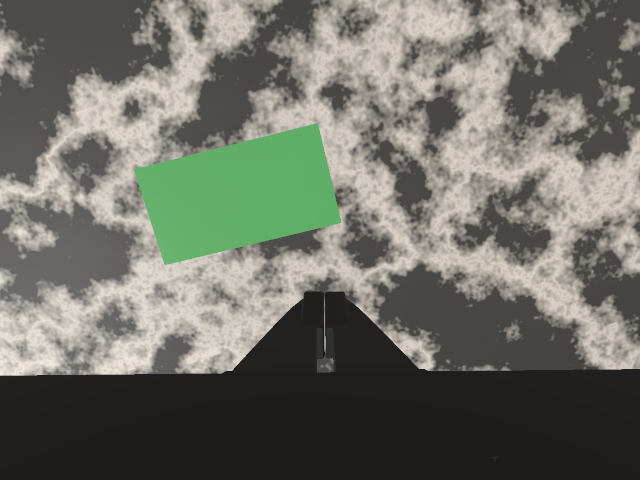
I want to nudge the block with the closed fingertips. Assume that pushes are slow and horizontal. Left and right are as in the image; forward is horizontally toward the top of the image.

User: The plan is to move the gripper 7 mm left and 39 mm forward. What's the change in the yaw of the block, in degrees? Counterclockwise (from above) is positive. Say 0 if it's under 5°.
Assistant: 28

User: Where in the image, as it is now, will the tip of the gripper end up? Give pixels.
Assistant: (302, 189)

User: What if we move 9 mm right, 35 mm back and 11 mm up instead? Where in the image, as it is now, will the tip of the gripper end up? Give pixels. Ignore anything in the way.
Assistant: (352, 417)

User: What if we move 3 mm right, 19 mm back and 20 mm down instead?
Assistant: (331, 334)
